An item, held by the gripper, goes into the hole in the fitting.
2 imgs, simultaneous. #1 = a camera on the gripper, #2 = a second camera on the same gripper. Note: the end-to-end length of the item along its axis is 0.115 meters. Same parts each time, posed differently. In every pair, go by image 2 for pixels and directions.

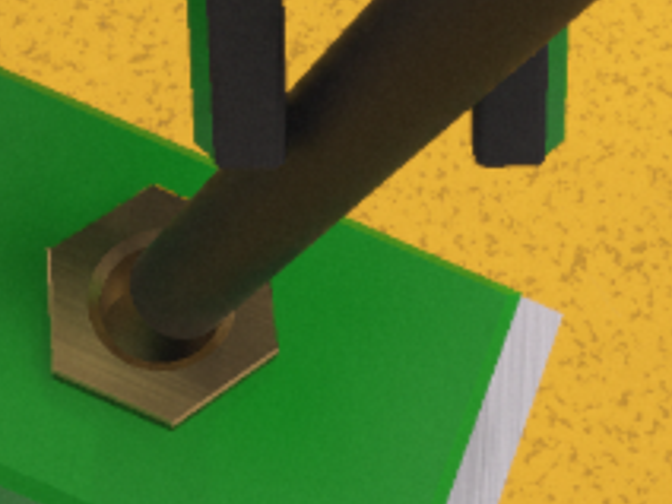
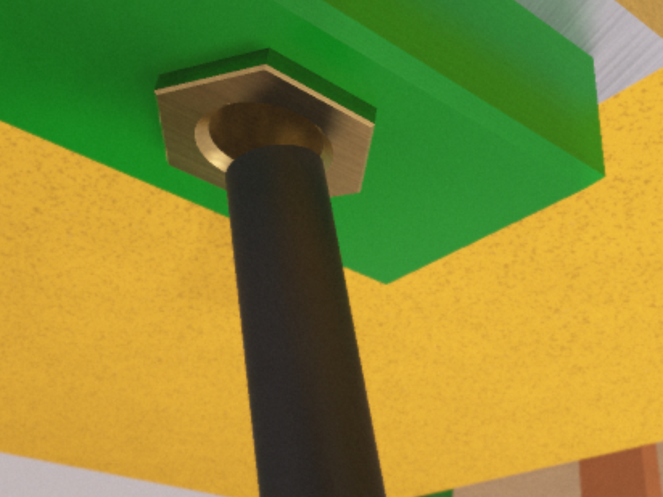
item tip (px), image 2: (275, 172)
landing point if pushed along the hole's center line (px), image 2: (279, 149)
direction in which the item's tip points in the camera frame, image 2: [-0.19, -0.85, 0.49]

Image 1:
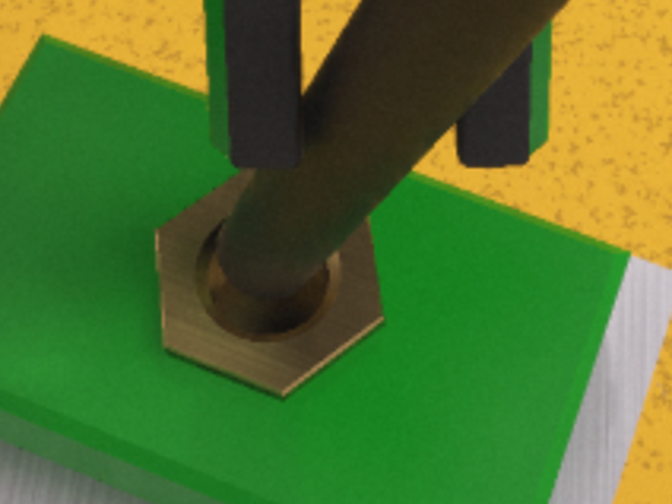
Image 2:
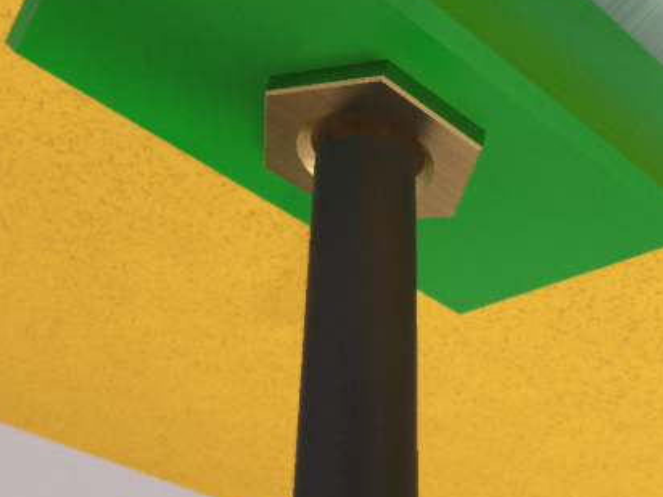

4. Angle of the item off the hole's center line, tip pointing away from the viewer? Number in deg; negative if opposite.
-7

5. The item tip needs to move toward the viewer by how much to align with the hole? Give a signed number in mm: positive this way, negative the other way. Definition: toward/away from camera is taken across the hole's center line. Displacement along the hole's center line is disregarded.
-2.3
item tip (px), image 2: (365, 160)
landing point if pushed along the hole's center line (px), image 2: (368, 149)
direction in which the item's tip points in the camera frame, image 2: [0.02, -0.89, 0.45]

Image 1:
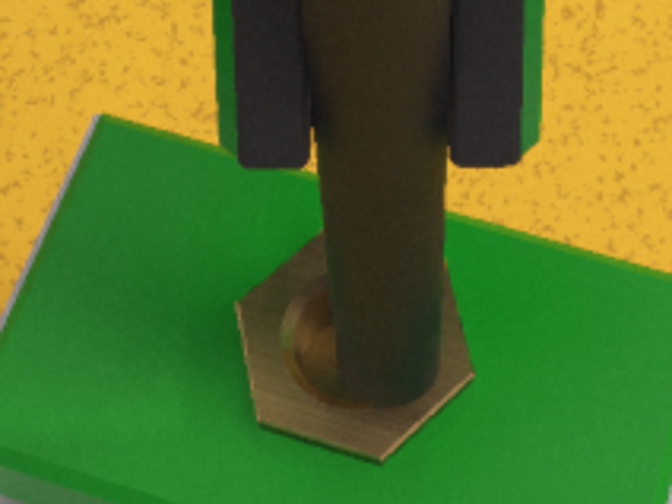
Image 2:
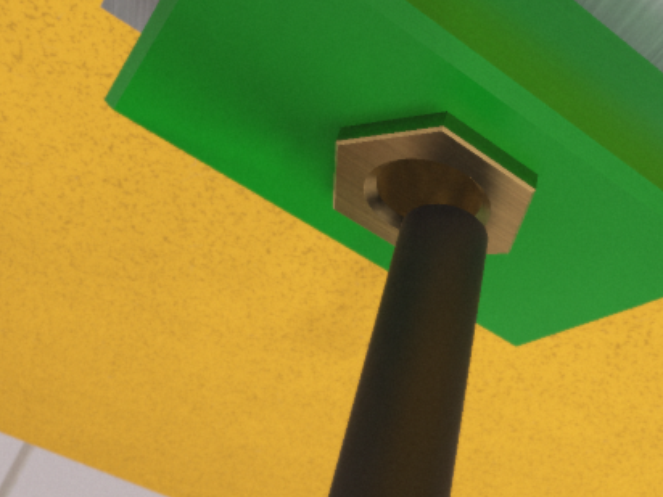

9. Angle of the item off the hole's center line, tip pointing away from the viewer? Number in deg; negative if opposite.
8

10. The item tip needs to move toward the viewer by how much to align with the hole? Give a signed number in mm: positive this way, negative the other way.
4.3
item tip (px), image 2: (443, 235)
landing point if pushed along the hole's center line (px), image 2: (446, 224)
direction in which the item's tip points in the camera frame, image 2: [0.22, -0.68, 0.70]

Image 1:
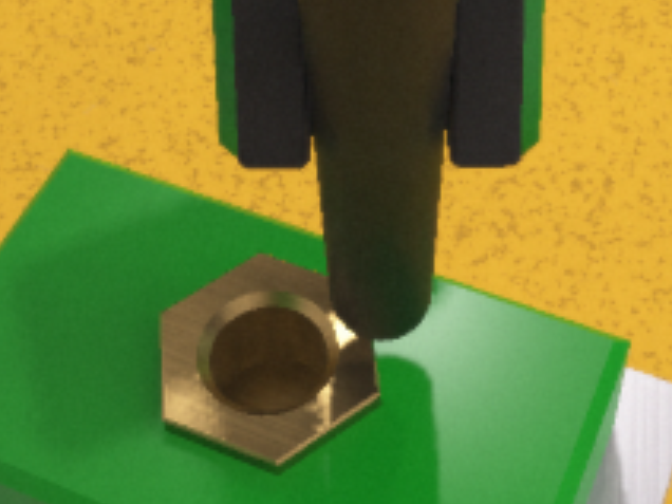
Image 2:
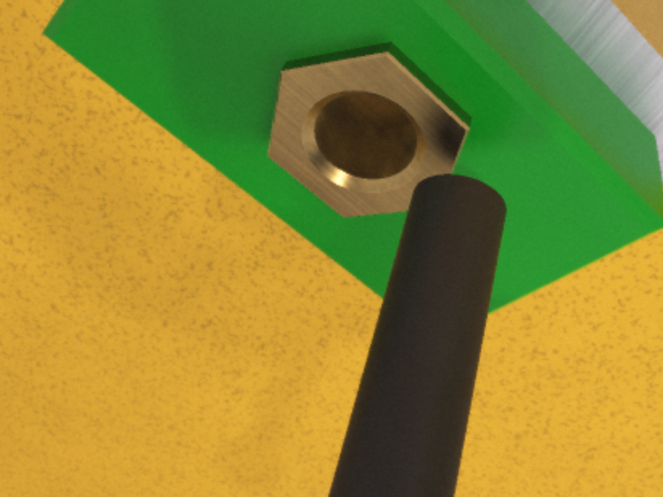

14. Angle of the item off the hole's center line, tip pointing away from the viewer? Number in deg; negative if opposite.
-14
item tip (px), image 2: (459, 203)
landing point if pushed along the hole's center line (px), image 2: (465, 166)
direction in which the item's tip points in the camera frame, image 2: [0.25, -0.78, 0.57]

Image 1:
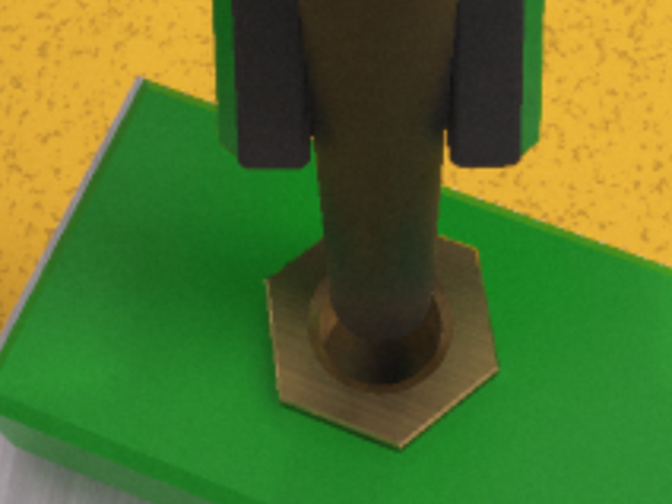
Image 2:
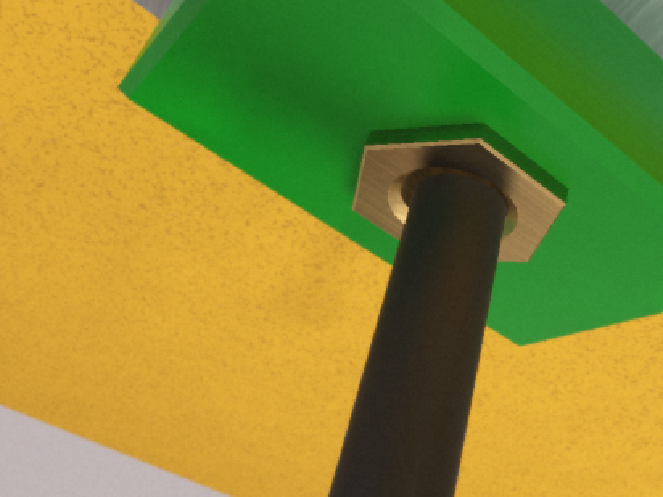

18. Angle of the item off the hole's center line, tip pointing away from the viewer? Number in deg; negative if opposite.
0

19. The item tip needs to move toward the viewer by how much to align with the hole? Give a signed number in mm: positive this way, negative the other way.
-3.3
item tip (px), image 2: (459, 203)
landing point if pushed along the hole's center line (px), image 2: (460, 196)
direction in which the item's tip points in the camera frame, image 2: [0.25, -0.78, 0.57]
